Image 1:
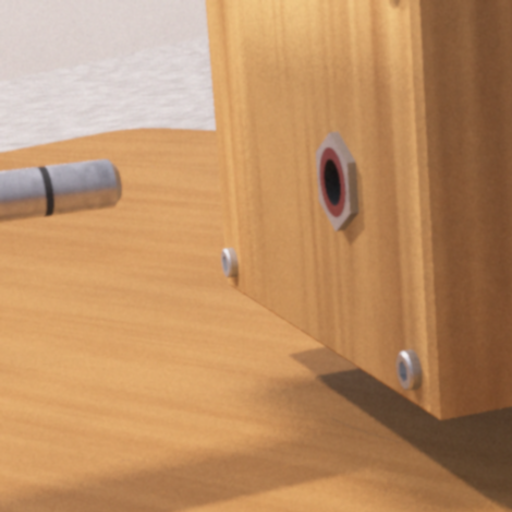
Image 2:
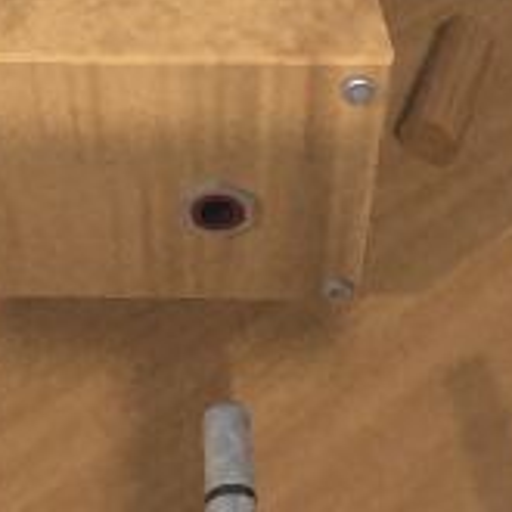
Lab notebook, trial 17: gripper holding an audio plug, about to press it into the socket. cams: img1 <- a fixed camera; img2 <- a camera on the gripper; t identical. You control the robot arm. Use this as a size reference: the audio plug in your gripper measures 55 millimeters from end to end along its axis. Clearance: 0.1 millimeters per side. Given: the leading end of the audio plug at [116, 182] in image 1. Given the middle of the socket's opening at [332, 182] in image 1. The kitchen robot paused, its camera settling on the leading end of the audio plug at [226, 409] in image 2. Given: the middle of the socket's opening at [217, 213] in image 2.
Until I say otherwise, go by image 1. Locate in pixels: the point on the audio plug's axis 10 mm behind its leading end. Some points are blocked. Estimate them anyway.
[39, 192]

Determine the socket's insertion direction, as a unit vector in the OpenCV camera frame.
[0.90, -0.14, 0.41]

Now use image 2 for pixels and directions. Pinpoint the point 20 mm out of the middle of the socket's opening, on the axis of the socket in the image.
[218, 341]

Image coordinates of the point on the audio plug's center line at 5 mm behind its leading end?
[228, 456]

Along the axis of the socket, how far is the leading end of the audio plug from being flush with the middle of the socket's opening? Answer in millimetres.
30.1 mm

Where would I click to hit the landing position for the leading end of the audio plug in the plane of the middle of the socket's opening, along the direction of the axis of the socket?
[224, 199]

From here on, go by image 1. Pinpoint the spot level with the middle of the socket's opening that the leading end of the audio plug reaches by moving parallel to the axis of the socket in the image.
[333, 157]

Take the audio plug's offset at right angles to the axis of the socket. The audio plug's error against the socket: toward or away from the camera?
Toward

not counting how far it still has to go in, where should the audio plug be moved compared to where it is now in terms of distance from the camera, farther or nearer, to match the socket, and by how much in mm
farther, 1.7 mm
